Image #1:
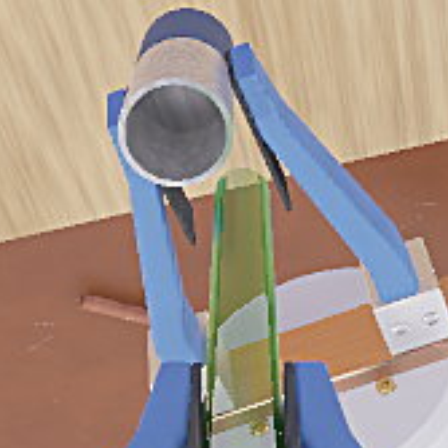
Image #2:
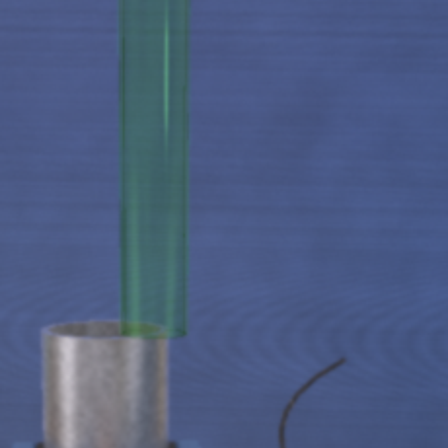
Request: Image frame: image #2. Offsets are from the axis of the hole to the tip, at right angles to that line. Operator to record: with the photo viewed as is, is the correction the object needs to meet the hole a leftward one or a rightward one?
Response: Leftward

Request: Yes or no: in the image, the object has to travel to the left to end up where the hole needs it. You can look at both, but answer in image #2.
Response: Yes

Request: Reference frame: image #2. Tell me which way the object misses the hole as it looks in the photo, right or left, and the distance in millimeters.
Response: Right, 8.2 millimeters

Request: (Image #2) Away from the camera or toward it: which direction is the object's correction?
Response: Away from the camera.
